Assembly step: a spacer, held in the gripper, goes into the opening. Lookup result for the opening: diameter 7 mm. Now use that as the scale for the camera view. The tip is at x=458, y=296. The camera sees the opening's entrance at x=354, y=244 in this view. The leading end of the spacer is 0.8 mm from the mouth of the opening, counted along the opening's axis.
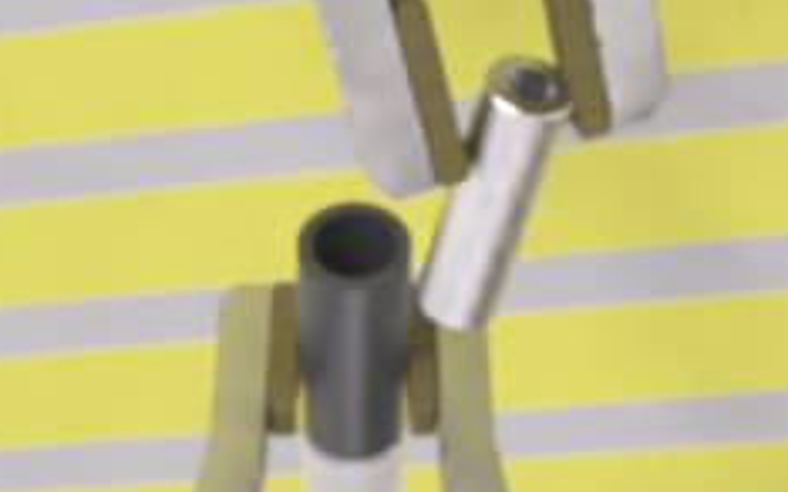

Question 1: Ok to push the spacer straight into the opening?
No. Tilt the spacer's back end 10° left and 4° closer to the camera, pivoting on its tip. Move the spacer 8 mm left and 5 mm farther from the camera. Then push it straight in.
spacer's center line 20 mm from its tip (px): x=521, y=108
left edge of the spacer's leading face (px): x=416, y=289
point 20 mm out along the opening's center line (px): x=355, y=65
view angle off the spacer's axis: 44°
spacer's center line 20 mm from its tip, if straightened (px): x=471, y=117
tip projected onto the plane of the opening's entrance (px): x=457, y=302
